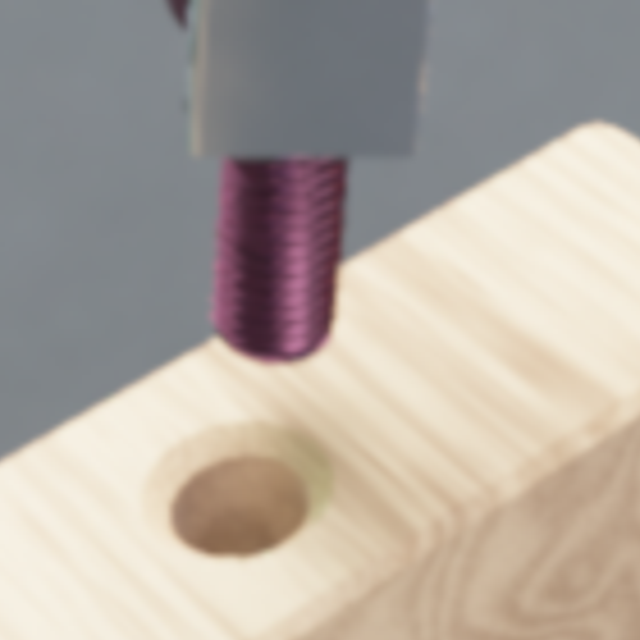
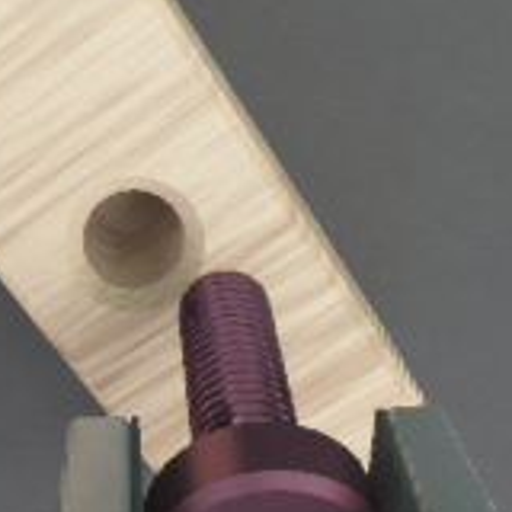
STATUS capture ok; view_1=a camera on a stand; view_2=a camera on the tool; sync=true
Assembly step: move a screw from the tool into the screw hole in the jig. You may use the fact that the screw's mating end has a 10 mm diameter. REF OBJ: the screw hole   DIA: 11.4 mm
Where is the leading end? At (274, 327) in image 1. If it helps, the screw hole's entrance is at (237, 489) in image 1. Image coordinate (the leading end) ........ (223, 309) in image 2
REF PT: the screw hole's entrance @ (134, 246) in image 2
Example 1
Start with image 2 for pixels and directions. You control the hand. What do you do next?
Tilt the screw's tail end 9 degrees toward the viewer, pivoting on its leading end. Shift the screw 8.2 mm to the left and 5.7 mm toward the viewer. Then slide it straight in.
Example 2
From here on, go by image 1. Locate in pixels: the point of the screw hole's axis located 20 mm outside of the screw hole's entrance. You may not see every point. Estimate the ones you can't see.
(204, 300)
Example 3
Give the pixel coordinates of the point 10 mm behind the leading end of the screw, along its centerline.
(280, 231)
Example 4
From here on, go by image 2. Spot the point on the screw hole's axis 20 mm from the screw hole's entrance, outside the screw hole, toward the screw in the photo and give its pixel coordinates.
(140, 314)
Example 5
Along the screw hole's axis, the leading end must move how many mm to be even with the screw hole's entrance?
8.5 mm
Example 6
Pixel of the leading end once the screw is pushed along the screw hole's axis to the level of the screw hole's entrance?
(216, 281)
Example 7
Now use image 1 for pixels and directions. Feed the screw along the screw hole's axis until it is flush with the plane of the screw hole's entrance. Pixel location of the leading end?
(286, 404)
